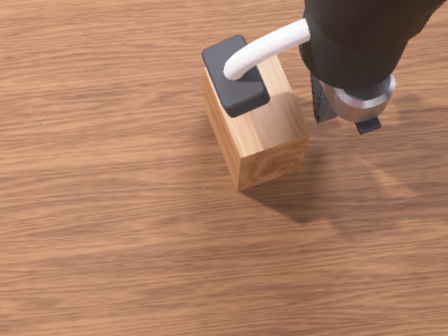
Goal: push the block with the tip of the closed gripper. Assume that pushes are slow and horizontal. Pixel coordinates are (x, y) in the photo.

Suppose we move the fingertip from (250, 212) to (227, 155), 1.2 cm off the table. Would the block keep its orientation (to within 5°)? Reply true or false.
false
